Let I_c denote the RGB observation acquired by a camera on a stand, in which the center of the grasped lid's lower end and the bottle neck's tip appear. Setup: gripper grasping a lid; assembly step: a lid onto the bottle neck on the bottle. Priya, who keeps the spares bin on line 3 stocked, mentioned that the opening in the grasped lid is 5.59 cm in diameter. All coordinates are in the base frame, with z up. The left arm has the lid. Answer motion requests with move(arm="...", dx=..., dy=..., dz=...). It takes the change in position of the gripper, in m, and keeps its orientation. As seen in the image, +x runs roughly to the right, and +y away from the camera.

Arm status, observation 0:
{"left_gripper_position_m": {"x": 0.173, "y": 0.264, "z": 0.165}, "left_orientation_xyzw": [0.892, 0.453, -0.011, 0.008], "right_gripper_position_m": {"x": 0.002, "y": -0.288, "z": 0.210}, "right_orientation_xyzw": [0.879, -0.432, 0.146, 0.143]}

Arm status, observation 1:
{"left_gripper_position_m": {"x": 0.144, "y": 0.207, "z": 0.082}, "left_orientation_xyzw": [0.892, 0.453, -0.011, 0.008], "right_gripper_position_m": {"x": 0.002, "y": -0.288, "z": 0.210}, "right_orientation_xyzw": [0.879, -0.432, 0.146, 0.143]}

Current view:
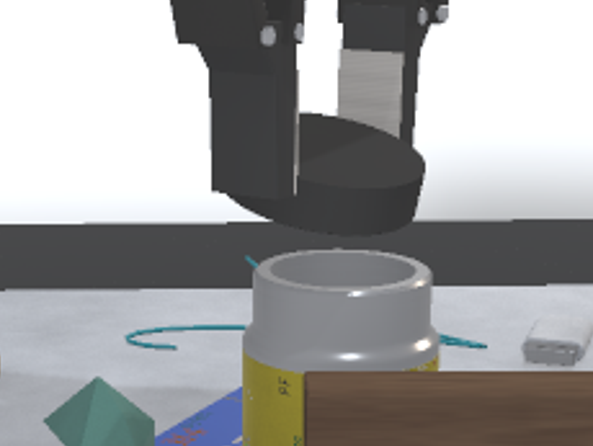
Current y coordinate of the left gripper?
0.207
